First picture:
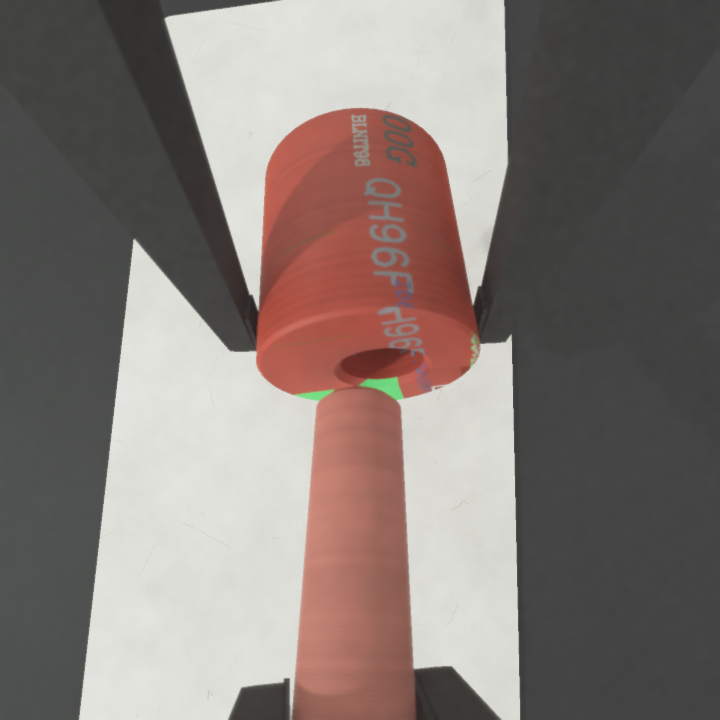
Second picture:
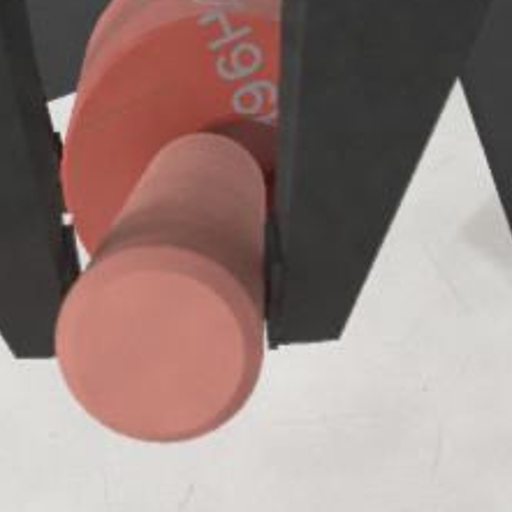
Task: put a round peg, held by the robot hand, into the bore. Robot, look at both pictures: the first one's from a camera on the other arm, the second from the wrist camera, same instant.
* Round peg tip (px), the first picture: [358, 404]
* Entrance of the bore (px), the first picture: [382, 369]
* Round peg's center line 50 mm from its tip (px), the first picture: [355, 624]
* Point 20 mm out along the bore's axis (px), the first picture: [388, 439]
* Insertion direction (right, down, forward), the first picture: [-0.05, -0.91, 0.42]
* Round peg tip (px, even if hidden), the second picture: [204, 193]
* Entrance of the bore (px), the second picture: [243, 183]
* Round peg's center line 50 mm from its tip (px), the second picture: [183, 265]
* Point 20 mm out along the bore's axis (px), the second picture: [251, 222]
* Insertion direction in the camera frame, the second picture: [-0.02, -0.51, 0.86]
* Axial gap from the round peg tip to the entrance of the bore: 11 mm
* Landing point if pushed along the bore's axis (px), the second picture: [201, 172]
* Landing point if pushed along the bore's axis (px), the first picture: [356, 365]

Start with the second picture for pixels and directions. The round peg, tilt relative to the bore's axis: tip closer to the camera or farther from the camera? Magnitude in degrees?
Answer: Farther, 10°

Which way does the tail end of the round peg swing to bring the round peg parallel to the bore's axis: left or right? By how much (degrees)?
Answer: Right, 4°

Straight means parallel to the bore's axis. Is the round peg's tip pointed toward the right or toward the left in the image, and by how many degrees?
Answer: Toward the right, 4°

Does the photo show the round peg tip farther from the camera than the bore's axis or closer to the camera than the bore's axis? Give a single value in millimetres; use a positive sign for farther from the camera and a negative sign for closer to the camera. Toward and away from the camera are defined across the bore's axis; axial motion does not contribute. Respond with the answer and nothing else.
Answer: -4

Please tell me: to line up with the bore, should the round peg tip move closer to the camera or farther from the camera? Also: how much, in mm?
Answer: Farther, 4 mm

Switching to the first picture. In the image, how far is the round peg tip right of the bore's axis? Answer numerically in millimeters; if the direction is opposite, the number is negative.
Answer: -7

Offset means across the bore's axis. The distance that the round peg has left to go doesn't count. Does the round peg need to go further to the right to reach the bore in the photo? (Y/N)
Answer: Y

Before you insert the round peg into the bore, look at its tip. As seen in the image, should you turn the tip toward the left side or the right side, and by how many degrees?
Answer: The left side, 3 degrees

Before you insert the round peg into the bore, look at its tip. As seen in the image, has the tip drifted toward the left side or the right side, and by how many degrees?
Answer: The right side, 3 degrees
